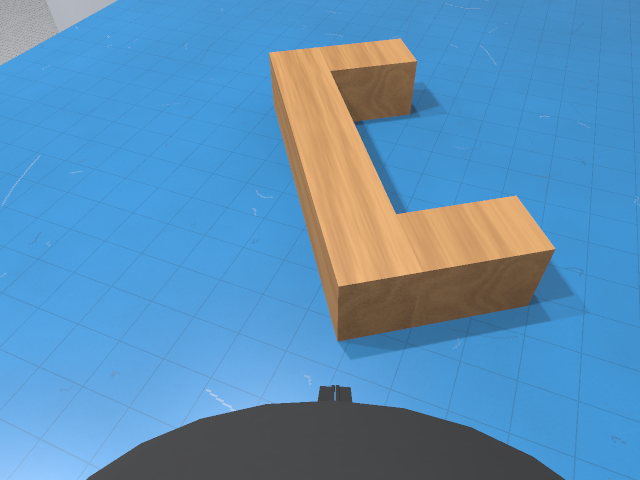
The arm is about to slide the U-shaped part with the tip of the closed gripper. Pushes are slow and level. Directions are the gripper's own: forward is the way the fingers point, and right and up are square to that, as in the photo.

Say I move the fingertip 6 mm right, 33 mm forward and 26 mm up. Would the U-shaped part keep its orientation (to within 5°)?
Yes.

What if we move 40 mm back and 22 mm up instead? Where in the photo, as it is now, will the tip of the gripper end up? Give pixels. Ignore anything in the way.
[335, 380]

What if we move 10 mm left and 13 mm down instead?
[292, 443]
